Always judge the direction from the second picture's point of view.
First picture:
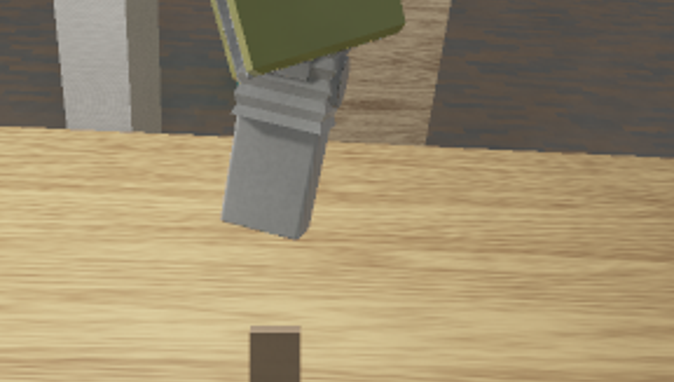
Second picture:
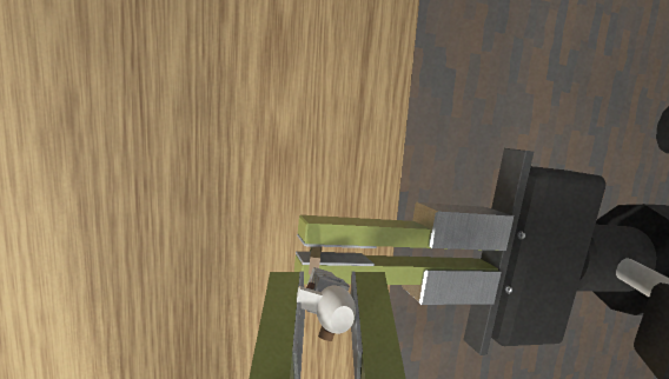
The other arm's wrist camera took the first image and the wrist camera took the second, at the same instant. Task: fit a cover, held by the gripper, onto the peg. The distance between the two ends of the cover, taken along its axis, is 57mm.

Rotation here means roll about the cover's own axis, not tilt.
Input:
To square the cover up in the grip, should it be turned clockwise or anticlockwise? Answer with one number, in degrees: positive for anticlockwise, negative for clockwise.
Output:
18
